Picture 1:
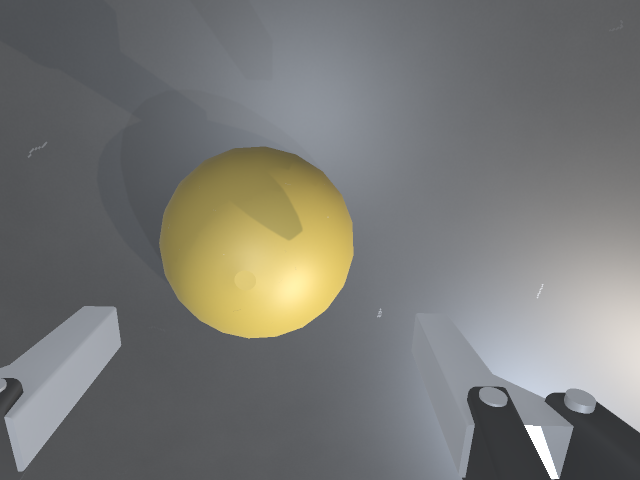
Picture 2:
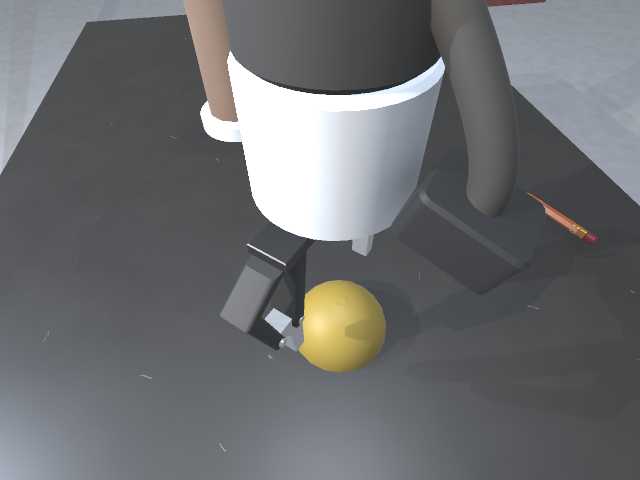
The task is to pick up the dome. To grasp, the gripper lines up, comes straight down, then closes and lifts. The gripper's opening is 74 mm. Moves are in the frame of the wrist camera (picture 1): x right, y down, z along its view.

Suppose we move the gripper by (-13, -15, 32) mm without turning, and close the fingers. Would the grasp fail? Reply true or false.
true
